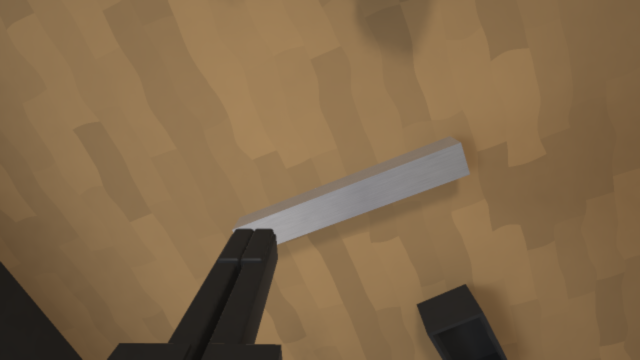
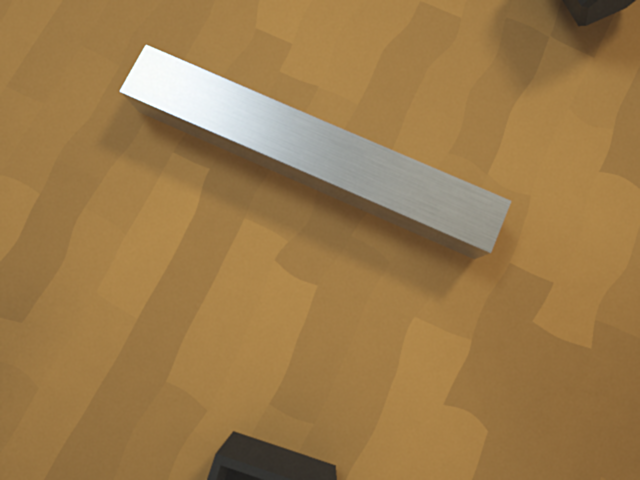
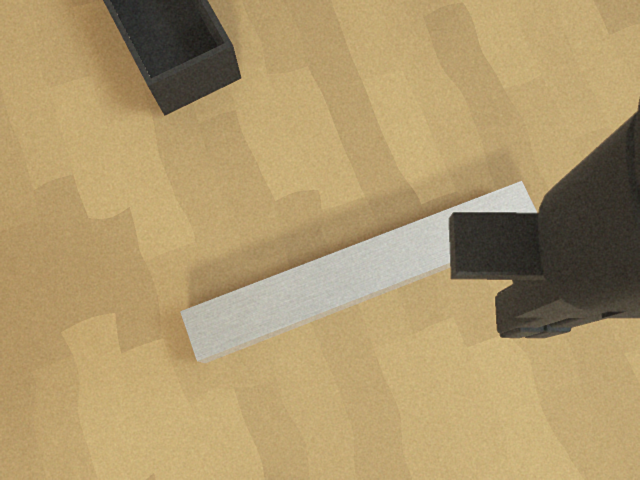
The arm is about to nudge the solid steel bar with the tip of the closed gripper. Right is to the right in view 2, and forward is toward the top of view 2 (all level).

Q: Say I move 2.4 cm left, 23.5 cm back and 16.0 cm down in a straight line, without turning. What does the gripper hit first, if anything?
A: The tray
